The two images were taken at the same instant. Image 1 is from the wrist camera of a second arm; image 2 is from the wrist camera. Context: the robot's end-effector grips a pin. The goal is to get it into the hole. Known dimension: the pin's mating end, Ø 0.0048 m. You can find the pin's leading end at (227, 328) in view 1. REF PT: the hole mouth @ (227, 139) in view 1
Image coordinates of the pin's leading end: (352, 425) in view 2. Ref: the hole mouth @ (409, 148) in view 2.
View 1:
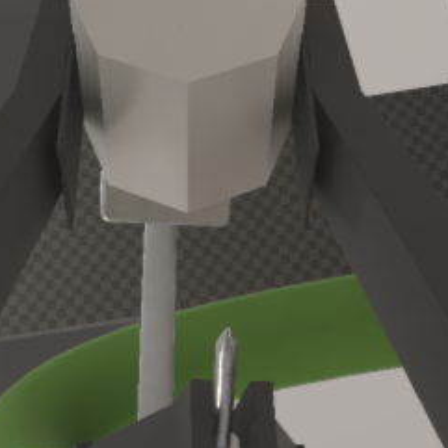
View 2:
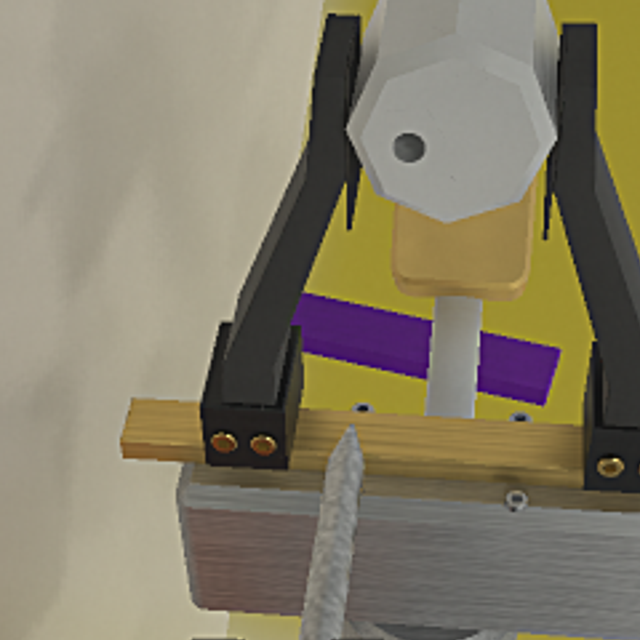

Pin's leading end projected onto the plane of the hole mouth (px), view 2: (397, 131)
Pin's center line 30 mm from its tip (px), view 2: (325, 600)
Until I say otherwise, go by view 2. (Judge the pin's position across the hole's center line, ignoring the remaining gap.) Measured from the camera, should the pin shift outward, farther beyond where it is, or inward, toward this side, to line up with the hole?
Outward
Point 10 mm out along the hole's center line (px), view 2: (403, 184)
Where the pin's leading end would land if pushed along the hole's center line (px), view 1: (239, 125)
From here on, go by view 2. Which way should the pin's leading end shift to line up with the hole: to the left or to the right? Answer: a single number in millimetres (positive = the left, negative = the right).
-2.3
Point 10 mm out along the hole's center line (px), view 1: (226, 175)
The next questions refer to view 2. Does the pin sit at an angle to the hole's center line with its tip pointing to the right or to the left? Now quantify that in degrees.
0°
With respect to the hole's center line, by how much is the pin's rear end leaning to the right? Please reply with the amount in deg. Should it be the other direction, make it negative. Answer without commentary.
0
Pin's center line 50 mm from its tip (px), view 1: (222, 428)
